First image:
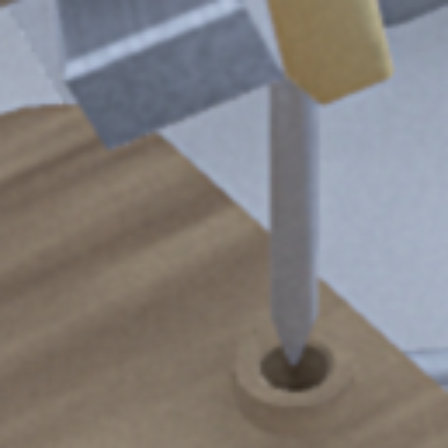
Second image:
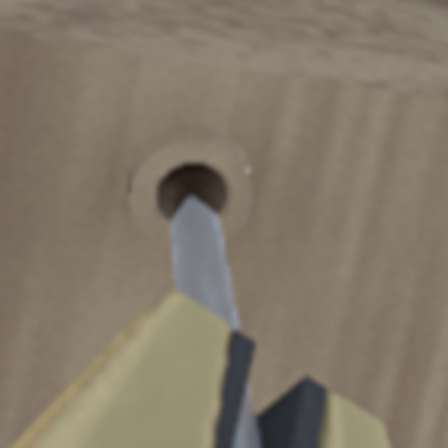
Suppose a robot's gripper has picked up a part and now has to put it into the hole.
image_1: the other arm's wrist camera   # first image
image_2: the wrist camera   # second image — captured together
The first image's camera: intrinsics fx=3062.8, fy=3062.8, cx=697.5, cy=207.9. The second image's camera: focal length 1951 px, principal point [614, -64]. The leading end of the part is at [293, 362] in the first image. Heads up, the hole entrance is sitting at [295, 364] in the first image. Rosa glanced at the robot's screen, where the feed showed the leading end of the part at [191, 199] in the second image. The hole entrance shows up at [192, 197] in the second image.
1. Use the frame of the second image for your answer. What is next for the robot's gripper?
It's lined up and straight, so slide it straight in.
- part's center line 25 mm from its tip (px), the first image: [294, 126]
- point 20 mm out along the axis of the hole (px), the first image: [295, 177]
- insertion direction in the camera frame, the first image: [-0.09, 0.74, 0.66]
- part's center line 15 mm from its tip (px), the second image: [203, 281]
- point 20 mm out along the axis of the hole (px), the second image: [208, 310]
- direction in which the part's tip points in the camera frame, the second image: [-0.26, -0.27, 0.93]
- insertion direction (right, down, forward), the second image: [-0.26, -0.27, 0.93]
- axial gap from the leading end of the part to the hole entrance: 0 mm
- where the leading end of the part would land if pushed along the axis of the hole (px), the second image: [190, 198]
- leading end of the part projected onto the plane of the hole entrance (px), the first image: [293, 364]
